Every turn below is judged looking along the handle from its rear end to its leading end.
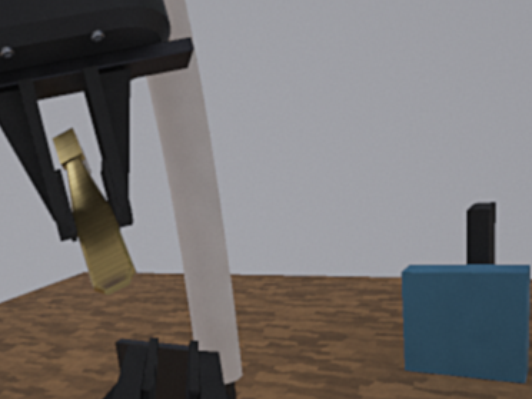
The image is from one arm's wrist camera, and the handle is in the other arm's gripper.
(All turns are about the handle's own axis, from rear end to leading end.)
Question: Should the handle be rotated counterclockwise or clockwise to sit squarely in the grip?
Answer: Counterclockwise
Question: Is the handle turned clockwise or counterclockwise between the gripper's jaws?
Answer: Clockwise
